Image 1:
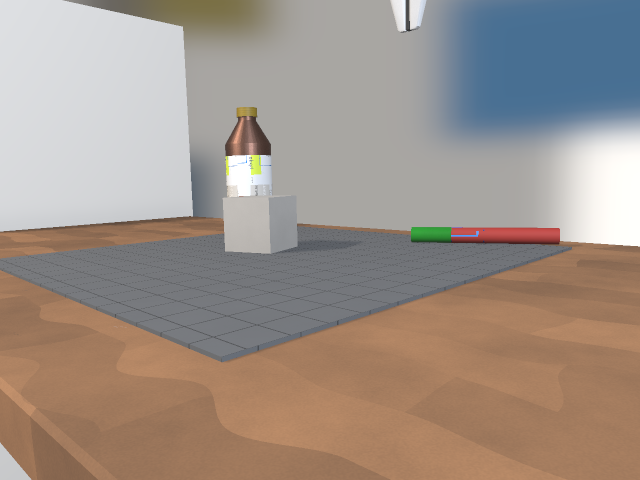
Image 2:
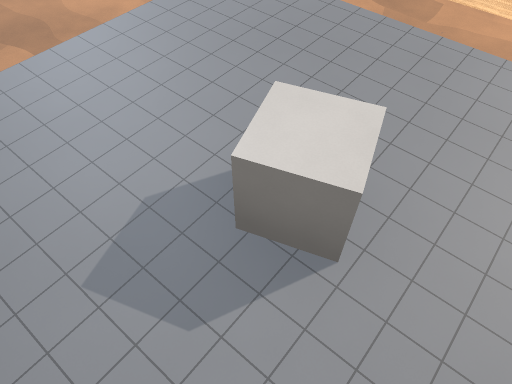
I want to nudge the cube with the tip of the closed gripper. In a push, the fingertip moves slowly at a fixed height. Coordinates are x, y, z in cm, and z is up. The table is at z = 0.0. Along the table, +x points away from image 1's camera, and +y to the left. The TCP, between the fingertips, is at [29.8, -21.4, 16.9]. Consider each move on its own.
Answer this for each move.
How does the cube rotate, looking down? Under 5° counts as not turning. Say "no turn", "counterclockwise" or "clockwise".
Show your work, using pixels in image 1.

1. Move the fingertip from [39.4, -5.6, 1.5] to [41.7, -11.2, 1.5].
Center of mass: [261, 222]
Path: [217, 239] to [281, 234]
Looking along the push, its line passes 2.3 cm right of the center of mass.
Pushing on the right turns it counterclockwise.
Answer: counterclockwise

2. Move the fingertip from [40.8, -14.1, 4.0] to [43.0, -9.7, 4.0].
Center of mass: [261, 222]
Path: [310, 209] to [265, 208]
The line of the push goes through the center of mass.
That leaves almost no lever to turn it.
Answer: no turn
